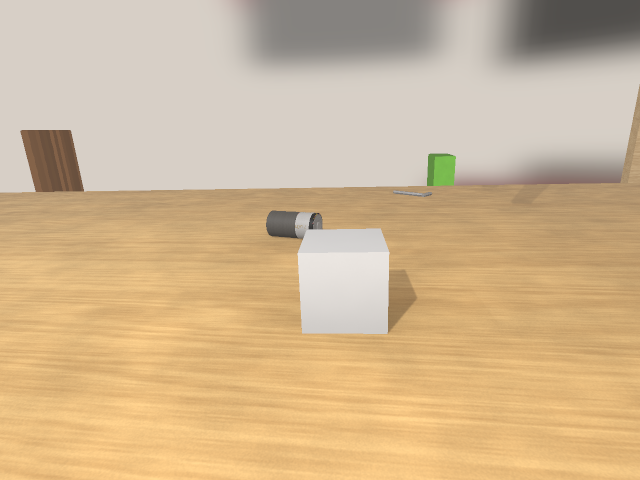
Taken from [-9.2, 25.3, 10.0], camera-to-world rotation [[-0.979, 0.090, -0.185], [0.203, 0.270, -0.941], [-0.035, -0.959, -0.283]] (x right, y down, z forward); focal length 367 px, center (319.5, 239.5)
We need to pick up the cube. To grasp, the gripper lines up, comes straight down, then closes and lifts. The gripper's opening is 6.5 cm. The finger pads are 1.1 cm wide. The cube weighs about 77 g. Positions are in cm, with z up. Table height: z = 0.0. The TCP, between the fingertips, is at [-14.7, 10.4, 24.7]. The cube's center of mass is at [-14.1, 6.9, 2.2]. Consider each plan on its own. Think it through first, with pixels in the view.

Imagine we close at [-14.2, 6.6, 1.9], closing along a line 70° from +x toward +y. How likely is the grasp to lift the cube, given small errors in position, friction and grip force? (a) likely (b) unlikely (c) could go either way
Open fingertips: [339, 307] and [348, 261]
Their height above the table: 1.9 cm
Way in: clear.
The fingers overlap it by 2.6 cm from their tips.
Width at the pads: 4.3 cm
Once gripped, the pads press on it head-on.
Weight: about 77 g
Center of mass: [343, 277], 0.1 cm horizontally from the middle of where it's gripped
The pads can hold that.
Answer: a

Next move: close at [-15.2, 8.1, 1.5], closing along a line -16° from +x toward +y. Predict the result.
Open fingertips: [309, 295] and [432, 295]
Their height above the table: 1.5 cm
Way in: a finger hits the cube at [306, 248].
Answer: A finger hits the cube on the way in.

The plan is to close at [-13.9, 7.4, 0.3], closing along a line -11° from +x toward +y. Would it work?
Open fingertips: [285, 314] and [401, 309]
Their height above the table: 0.3 cm
Way in: clear.
The fingers overlap it by 4.1 cm from their tips.
Width at the pads: 4.4 cm
Once gripped, the pads press on it about 5° from head-on.
Weight: about 77 g
Center of mass: [343, 277], 0.5 cm horizontally from the middle of where it's gripped
The pads can hold that.
Answer: Yes

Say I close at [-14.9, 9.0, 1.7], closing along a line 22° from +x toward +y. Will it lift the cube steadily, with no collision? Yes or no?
Open fingertips: [318, 319] and [415, 284]
Their height above the table: 1.7 cm
Way in: clear.
The fingers overlap it by 2.7 cm from their tips.
They meet a corner or a slope.
That's too steep for friction to hold.
Answer: No
